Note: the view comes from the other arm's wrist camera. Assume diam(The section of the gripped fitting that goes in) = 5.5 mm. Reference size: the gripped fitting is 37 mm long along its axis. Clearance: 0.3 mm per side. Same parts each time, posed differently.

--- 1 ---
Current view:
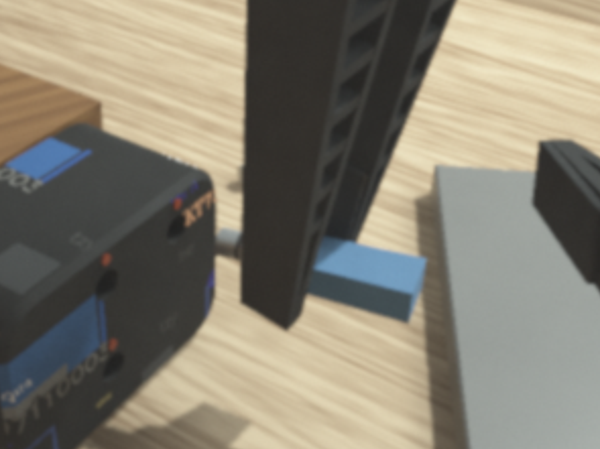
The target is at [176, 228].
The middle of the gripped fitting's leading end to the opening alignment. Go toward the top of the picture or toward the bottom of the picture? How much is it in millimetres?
1.2 mm down
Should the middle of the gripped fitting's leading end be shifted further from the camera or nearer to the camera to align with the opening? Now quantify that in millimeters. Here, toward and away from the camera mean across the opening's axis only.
1.3 mm further
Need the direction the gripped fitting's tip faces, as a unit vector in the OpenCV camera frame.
[-0.94, -0.21, 0.28]

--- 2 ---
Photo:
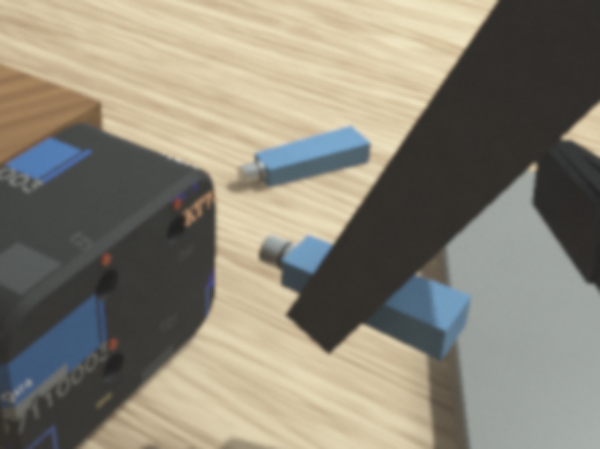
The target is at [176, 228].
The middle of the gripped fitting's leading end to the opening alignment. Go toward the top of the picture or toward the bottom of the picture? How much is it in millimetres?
3.3 mm down
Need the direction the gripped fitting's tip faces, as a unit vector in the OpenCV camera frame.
[-0.84, -0.32, 0.44]

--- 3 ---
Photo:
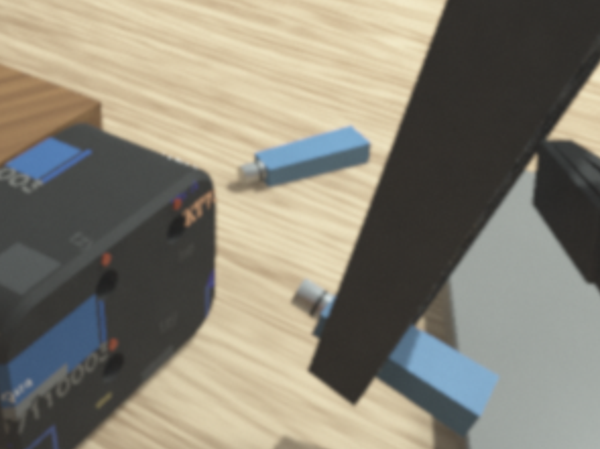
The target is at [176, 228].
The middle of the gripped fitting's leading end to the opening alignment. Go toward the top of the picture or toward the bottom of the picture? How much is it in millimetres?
1.5 mm up
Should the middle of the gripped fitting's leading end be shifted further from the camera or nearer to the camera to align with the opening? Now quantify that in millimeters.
1.4 mm nearer
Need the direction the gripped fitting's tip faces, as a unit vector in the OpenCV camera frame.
[-0.83, -0.51, 0.22]

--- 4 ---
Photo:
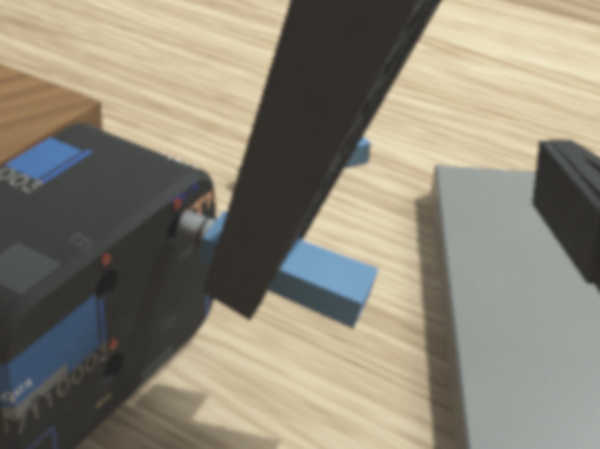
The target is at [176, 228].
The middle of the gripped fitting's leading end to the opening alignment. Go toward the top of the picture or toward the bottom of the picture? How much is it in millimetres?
1.3 mm down
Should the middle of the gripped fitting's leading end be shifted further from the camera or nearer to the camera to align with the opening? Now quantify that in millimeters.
1.3 mm further
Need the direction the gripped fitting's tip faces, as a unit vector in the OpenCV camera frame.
[-0.91, -0.35, 0.21]

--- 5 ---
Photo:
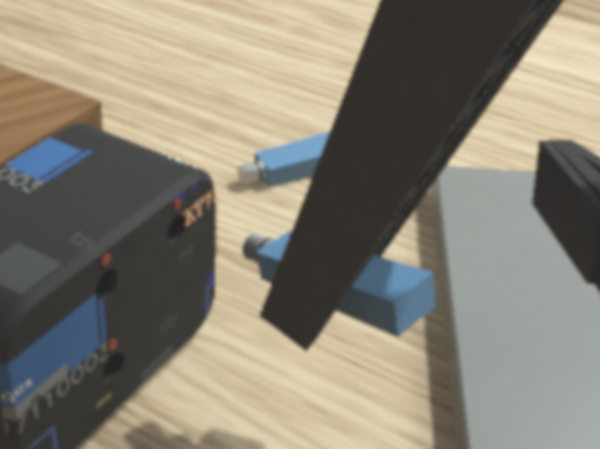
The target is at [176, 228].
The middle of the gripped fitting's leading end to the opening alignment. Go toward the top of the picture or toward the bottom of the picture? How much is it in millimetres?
2.6 mm down
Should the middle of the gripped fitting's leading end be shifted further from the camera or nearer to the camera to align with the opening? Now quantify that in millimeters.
3.1 mm nearer
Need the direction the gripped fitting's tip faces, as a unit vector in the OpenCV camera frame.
[-0.71, -0.20, 0.67]

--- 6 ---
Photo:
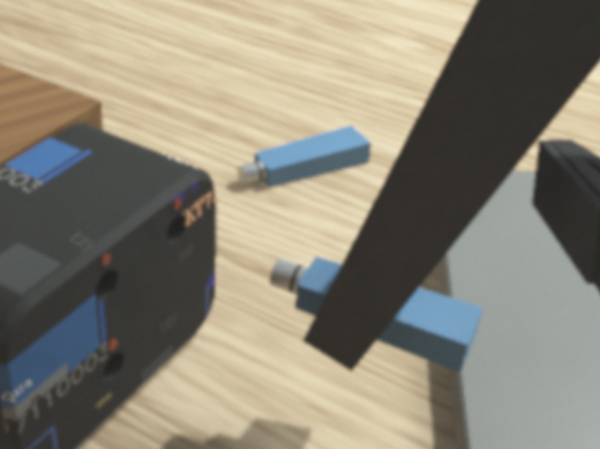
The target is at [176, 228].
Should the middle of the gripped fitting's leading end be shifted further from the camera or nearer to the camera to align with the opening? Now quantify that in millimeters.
3.7 mm nearer
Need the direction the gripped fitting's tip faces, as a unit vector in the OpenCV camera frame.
[-0.91, -0.29, 0.31]

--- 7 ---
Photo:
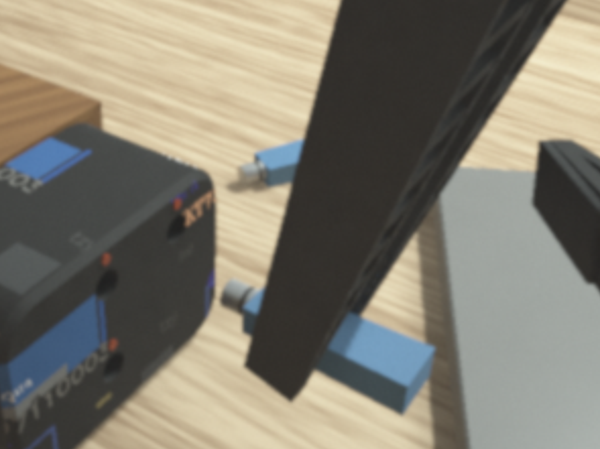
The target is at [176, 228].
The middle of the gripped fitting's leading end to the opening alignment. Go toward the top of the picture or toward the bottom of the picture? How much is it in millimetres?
6.7 mm up
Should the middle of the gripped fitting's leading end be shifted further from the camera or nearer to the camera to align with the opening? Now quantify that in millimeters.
4.5 mm further
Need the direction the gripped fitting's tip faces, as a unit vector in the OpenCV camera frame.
[-0.84, -0.33, 0.43]

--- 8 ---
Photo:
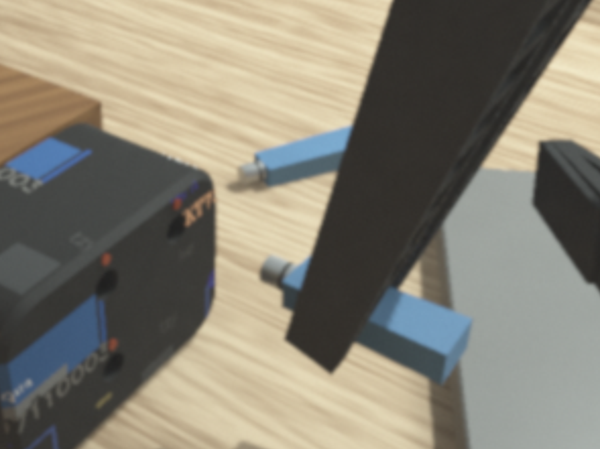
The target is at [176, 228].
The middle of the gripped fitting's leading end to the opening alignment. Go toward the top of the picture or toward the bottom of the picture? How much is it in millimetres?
0.0 mm
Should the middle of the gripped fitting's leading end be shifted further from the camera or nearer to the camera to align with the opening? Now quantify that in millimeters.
0.0 mm
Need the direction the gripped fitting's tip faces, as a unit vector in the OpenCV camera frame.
[-0.83, -0.32, 0.45]
